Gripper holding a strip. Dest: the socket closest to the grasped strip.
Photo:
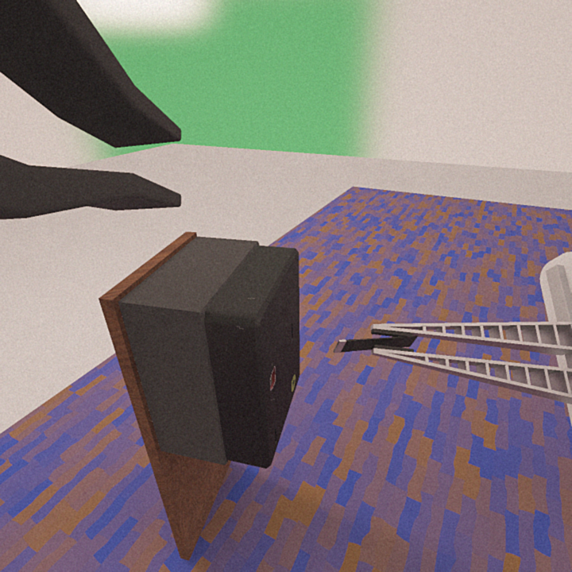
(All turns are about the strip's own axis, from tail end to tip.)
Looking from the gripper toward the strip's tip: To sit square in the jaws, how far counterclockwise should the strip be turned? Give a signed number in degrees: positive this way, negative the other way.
25.0
